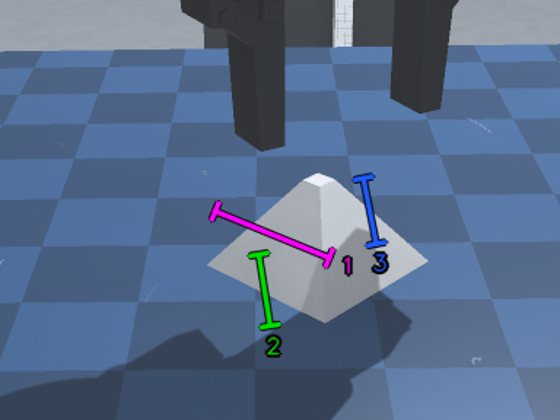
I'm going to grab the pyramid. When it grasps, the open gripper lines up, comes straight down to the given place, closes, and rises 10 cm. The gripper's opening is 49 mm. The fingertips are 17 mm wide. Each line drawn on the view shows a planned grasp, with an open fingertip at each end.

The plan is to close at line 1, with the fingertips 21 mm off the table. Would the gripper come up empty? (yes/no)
yes
